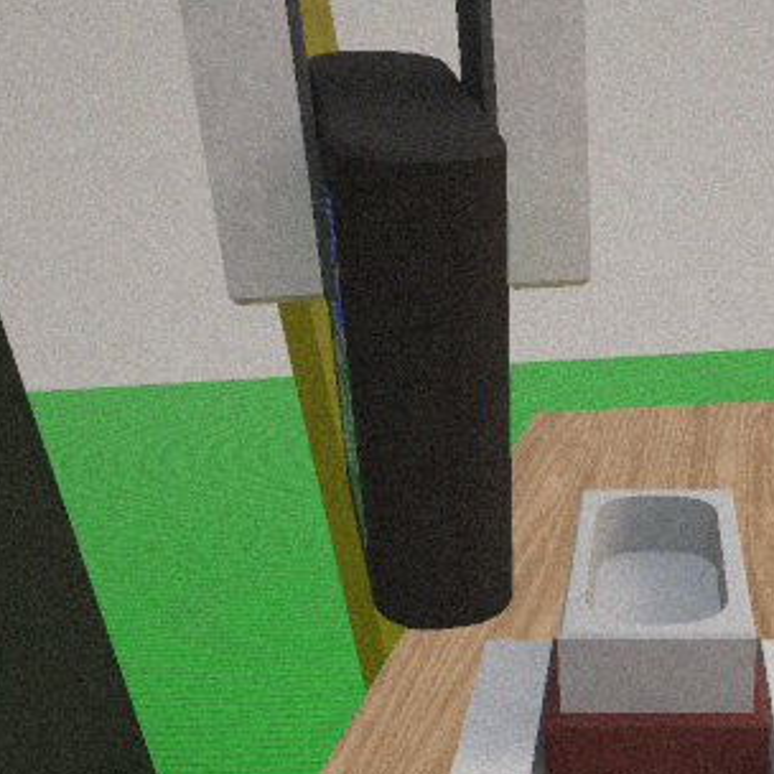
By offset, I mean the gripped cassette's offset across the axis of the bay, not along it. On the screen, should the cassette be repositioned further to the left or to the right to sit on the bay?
It should be repositioned further to the right.

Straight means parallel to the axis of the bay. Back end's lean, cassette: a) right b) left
a

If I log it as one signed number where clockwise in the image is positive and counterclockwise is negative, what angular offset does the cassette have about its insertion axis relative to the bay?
-18°

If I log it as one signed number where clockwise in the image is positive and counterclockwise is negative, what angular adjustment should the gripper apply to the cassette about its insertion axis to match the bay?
18°

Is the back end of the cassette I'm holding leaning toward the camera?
Yes.

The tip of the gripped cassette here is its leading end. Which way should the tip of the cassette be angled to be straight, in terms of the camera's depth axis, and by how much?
Toward the camera, 10°
